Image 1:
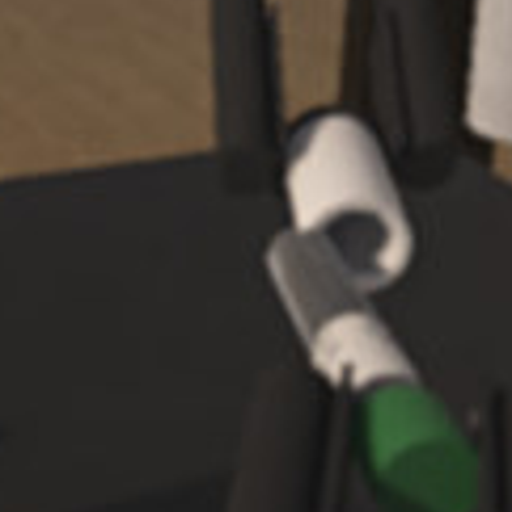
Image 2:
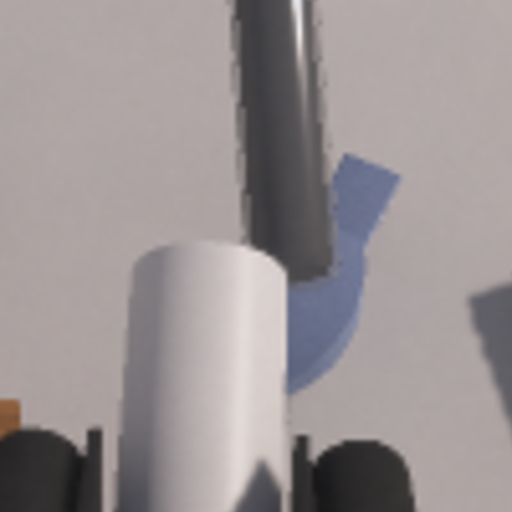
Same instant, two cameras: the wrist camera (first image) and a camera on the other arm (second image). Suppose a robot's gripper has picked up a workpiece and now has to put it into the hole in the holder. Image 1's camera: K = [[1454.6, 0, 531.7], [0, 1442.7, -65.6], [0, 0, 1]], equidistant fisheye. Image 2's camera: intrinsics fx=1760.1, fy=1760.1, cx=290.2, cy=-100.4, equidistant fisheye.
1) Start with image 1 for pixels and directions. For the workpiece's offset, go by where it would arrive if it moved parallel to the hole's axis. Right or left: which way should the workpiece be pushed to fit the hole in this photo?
It should be pushed to the right.
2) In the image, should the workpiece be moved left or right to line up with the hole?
Right
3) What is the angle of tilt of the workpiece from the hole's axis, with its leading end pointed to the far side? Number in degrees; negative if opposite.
6
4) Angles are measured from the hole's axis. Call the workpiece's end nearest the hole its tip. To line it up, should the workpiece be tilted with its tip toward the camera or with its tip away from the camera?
Tilt it 6° with its tip toward the camera.
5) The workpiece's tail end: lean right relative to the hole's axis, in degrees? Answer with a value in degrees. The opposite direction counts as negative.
7
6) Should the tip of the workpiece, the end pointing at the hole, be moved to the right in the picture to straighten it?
Yes
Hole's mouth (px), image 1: x=357, y=246
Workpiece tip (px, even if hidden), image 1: x=300, y=255
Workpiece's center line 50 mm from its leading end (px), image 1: x=380, y=400
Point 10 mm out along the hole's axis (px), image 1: x=366, y=278
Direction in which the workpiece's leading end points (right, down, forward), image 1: [-0.33, -0.14, 0.93]
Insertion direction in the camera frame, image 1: [-0.24, -0.26, 0.94]
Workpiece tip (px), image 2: x=293, y=278
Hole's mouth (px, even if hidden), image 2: x=209, y=278
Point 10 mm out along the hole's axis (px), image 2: x=213, y=194
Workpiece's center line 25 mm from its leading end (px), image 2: x=277, y=62
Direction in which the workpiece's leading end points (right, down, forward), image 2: [0.07, 0.84, -0.53]
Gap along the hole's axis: 1 mm
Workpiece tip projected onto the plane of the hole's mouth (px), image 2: x=292, y=285
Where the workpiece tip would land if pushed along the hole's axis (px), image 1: x=300, y=252
